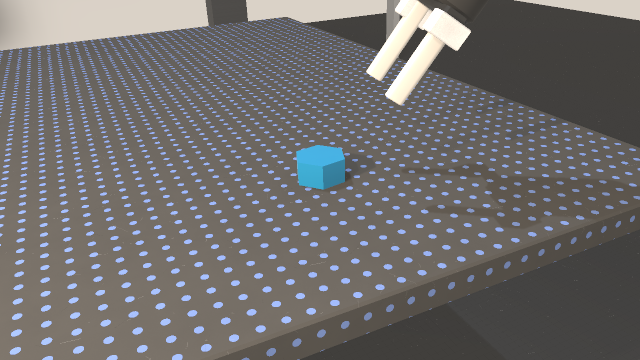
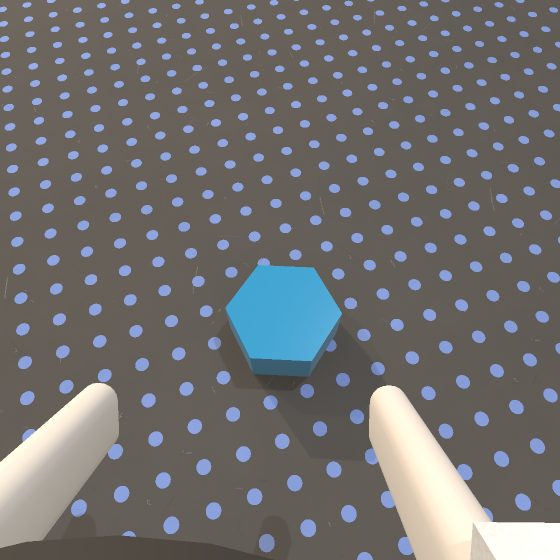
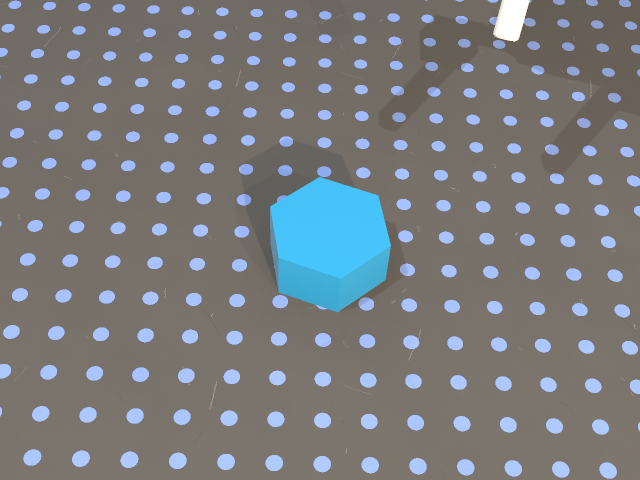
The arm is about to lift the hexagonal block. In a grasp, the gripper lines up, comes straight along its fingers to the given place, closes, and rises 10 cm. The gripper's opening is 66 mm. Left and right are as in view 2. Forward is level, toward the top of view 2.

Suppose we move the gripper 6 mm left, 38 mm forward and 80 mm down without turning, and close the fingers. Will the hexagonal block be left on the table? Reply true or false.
true
